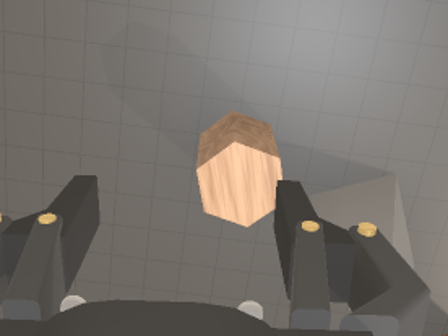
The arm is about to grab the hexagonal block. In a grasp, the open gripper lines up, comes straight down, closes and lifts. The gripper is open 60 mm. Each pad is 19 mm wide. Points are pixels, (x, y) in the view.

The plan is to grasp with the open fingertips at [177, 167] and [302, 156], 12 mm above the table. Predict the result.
It's held firmly, and lifts cleanly.
